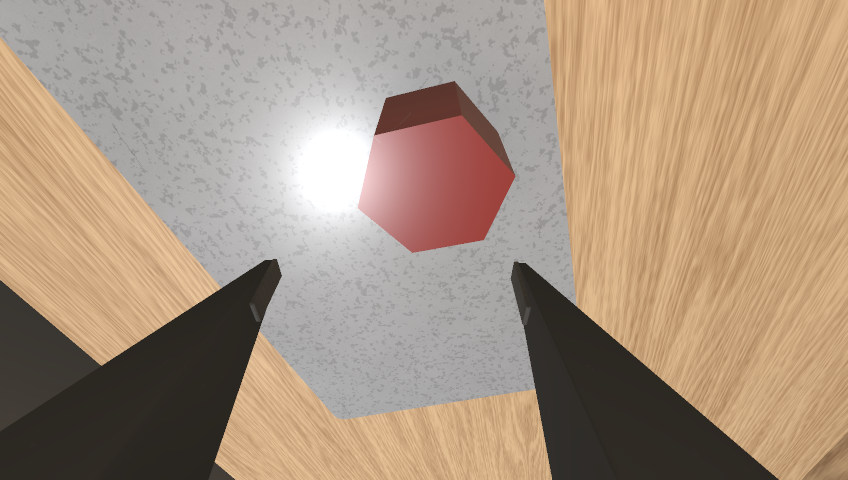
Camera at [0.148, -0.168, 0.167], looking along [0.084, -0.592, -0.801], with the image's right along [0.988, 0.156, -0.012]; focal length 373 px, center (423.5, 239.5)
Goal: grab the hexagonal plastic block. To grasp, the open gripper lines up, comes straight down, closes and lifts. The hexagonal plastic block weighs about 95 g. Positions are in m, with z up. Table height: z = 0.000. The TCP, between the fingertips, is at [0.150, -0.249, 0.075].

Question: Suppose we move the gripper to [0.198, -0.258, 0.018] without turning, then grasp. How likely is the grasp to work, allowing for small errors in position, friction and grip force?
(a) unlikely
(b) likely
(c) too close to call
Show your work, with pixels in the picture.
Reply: Open fingertips: [422, 214] and [583, 215]
Their height above the table: 0.018 m
Way in: a finger hits the hexagonal plastic block at [421, 240].
Answer: a
